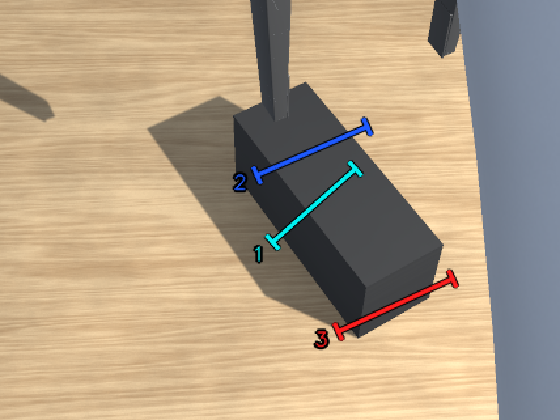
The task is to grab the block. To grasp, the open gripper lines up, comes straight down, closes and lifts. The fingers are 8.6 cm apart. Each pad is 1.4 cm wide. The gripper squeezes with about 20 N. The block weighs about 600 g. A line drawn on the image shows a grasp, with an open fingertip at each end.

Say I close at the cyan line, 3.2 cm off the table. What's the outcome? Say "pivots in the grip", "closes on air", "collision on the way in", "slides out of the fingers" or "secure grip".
secure grip
